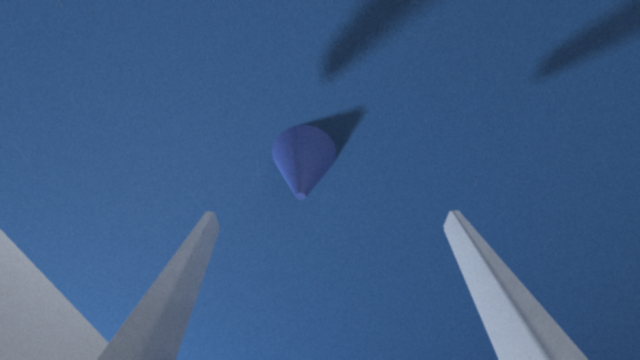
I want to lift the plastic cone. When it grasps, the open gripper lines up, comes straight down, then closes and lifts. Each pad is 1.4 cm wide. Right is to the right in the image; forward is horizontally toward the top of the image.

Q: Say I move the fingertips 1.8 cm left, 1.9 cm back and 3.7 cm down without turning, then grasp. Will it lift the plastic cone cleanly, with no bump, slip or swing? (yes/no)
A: no

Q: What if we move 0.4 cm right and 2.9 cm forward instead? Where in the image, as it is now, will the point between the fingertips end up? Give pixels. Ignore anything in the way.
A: [342, 170]

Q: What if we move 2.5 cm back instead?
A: [330, 252]

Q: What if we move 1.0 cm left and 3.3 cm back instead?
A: [311, 261]

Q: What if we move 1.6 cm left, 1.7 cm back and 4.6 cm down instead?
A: [303, 186]

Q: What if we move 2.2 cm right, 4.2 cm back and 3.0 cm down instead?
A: [362, 231]

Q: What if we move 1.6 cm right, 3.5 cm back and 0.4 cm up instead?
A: [359, 269]

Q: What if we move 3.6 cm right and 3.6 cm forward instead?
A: [423, 155]
